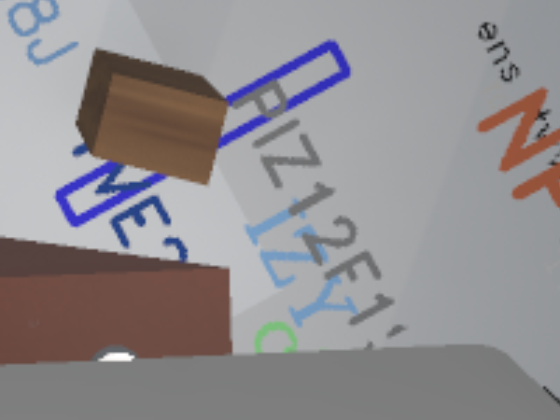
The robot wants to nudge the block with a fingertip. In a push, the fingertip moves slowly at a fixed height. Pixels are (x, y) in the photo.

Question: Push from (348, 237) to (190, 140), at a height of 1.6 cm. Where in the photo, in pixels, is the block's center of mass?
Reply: (149, 114)

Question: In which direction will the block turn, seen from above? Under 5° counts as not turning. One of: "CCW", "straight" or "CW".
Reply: straight
